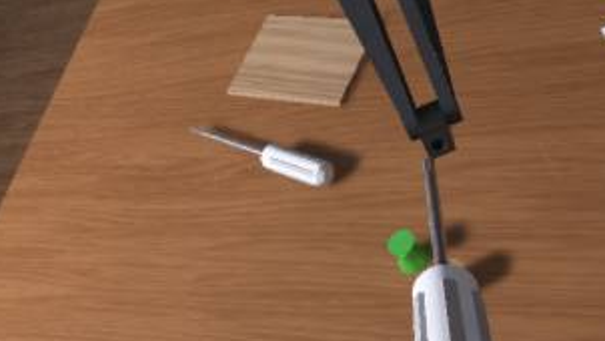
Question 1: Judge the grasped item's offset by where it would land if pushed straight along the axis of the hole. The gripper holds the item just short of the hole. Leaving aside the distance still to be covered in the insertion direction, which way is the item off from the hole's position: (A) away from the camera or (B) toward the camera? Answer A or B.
B
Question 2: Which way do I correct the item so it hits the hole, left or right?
right
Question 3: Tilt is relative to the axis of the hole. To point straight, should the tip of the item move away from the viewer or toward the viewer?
toward
